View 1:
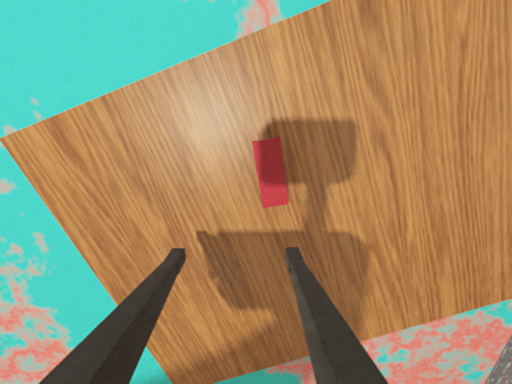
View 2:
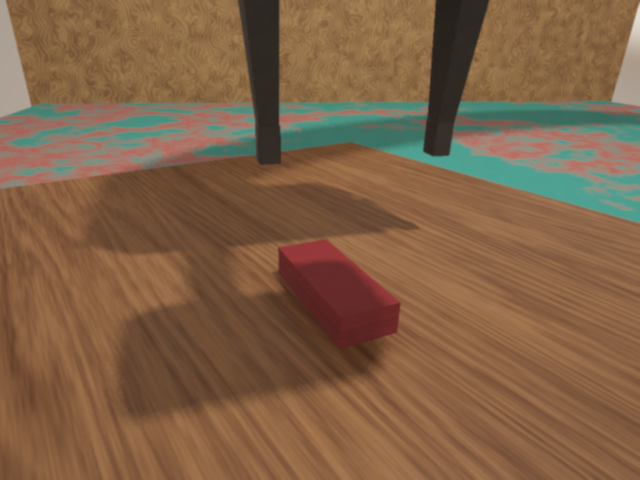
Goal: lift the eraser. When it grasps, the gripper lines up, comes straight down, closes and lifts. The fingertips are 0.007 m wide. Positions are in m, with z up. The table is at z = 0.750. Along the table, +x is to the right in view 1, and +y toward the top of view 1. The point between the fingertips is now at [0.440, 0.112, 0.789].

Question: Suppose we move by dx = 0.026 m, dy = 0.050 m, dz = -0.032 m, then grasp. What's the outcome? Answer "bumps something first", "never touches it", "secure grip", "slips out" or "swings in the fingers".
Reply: secure grip
